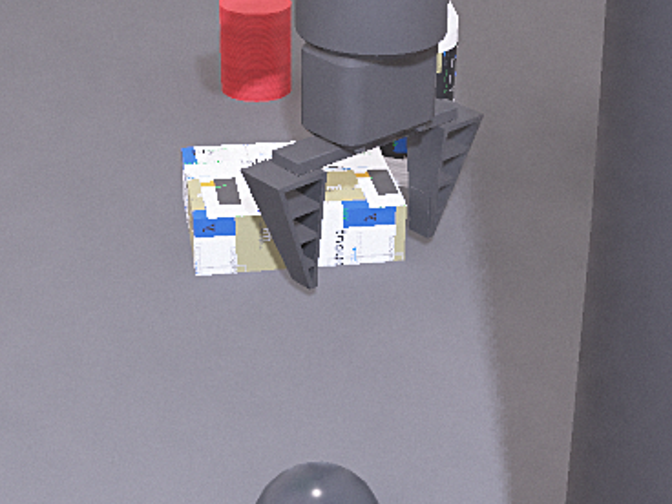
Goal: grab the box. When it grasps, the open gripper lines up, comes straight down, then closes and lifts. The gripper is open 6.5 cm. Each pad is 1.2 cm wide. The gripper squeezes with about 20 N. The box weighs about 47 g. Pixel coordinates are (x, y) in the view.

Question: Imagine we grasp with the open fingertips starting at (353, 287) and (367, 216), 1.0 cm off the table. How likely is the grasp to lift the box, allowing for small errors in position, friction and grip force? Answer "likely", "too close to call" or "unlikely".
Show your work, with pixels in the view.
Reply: Way in: a finger hits the box at (380, 182).
Answer: unlikely
